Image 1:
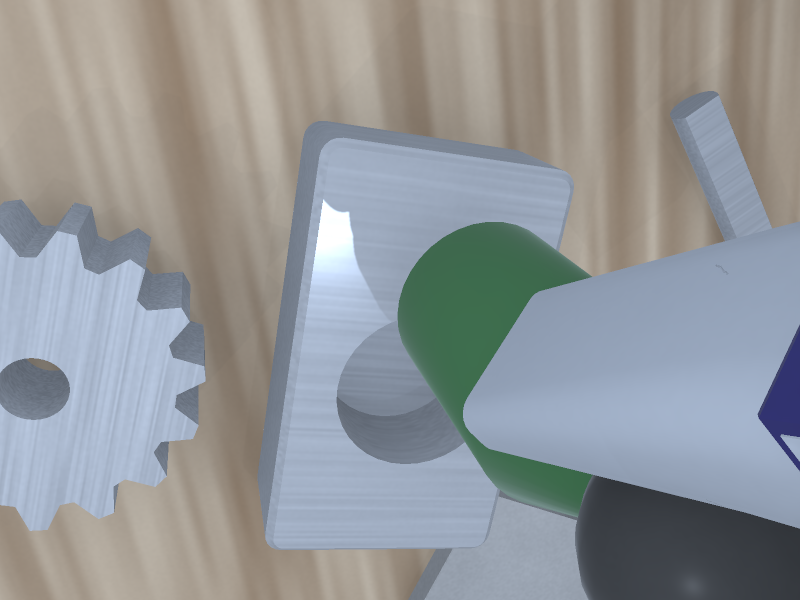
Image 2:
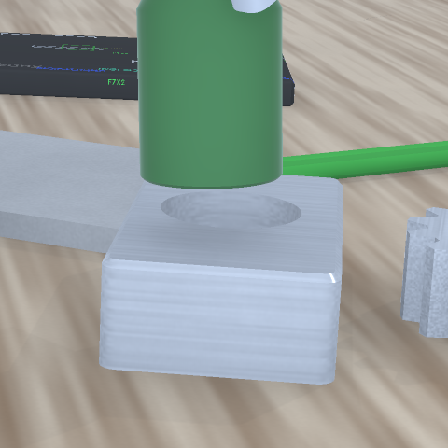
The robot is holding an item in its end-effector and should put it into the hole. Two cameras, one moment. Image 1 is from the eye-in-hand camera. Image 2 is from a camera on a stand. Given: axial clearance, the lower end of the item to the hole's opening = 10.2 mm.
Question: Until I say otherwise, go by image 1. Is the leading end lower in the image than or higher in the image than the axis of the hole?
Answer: higher

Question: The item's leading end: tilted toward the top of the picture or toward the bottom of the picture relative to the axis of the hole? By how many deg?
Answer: up, 4 degrees

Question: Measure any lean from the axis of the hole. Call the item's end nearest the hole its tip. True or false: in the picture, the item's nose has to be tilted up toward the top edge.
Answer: False

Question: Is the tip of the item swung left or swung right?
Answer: It's swung left.

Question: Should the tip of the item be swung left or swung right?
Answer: It should be swung right.

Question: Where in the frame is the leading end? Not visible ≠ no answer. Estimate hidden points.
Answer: (480, 304)

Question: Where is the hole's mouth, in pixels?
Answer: (418, 392)

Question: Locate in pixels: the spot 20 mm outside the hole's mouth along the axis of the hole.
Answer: (459, 463)

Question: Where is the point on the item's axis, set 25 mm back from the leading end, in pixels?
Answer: (571, 401)

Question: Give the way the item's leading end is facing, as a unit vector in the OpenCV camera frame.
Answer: [-0.29, -0.40, 0.87]

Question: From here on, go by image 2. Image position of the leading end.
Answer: (211, 176)

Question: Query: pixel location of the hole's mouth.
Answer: (231, 209)

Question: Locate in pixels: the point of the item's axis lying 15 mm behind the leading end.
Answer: (210, 84)

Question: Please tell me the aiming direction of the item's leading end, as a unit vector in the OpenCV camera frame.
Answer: [0.01, 0.98, 0.21]

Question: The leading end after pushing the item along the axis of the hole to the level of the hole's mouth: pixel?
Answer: (208, 236)

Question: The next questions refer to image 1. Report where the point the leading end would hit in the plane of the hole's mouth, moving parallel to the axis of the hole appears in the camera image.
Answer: (456, 279)

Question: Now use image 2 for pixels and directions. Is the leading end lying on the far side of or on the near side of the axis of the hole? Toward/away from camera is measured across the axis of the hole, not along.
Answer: near side

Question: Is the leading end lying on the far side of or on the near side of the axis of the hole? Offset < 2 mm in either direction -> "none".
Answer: near side
